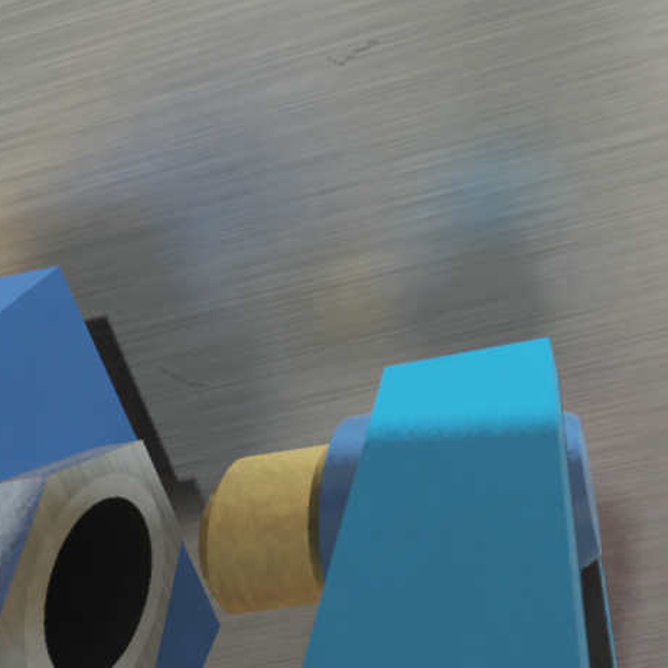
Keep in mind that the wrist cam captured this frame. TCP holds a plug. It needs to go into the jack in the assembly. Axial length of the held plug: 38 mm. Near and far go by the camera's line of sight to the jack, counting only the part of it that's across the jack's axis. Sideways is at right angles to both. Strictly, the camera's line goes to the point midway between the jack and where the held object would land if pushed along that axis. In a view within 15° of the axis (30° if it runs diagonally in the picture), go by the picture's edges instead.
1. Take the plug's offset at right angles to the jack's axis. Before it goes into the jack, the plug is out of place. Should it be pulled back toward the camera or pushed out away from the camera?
Pulled back

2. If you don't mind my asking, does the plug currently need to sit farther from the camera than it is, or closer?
closer

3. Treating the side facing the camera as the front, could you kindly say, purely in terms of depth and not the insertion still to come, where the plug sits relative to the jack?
Behind it

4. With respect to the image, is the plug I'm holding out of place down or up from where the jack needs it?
up
